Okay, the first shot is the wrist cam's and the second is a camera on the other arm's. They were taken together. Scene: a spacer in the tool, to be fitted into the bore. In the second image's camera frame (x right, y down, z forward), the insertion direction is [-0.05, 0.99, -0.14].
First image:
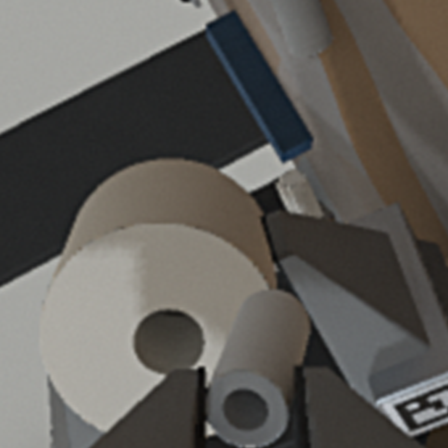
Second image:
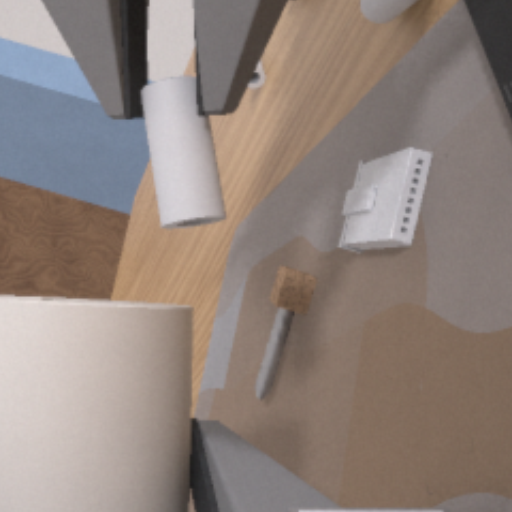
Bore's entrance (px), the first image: [168, 342]
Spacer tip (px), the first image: [273, 323]
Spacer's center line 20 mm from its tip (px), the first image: [248, 399]
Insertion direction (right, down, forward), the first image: [-0.02, -0.22, 0.98]
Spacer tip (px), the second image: [193, 222]
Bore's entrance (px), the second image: [77, 300]
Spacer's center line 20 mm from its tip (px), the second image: [173, 99]
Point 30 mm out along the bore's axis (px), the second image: [85, 105]
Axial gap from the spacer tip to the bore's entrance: 13 mm
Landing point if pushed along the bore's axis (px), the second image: [191, 305]
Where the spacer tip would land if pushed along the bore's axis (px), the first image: [269, 284]
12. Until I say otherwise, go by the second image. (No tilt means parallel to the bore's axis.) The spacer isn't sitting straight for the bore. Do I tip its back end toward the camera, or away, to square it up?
Toward
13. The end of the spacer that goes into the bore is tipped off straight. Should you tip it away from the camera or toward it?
away
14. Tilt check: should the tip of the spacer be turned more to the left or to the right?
left
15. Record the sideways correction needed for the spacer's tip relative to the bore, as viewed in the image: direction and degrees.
Left, 10°
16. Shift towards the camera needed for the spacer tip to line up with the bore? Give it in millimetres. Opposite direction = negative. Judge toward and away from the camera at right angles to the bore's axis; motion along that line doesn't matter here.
4
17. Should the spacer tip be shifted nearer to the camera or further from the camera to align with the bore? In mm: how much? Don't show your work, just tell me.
Nearer, 4 mm
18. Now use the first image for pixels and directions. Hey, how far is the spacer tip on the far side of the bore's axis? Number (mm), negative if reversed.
-10
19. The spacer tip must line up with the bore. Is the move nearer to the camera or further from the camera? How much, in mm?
Further, 10 mm
